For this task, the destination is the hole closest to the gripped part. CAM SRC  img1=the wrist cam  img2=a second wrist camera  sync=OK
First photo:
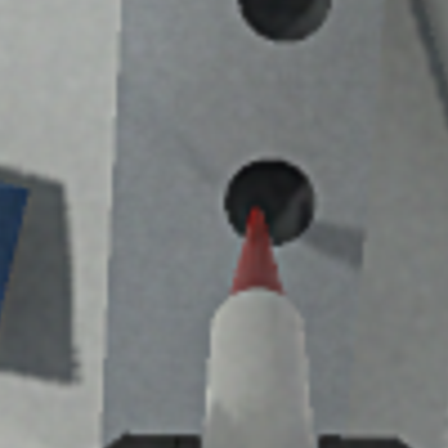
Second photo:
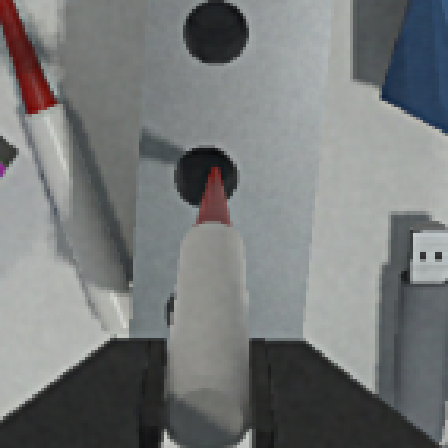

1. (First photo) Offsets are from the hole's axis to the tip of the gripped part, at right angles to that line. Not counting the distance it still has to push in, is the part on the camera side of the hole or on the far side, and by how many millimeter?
On the far side, 1 mm.

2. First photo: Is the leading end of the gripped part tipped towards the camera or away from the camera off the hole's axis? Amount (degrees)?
0.0°
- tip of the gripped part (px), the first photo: (256, 213)
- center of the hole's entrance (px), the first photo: (270, 202)
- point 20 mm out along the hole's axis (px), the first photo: (270, 248)
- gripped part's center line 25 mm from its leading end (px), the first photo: (257, 273)
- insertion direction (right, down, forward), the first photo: [0.01, -0.19, 0.98]
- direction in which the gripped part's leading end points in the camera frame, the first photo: [0.00, -0.19, 0.98]
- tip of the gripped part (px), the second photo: (215, 171)
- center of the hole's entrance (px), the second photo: (205, 177)
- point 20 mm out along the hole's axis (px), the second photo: (204, 210)
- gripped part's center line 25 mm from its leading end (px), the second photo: (213, 212)
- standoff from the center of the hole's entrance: 0 mm
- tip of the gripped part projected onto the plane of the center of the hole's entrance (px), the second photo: (215, 170)
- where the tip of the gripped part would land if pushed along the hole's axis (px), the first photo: (256, 212)
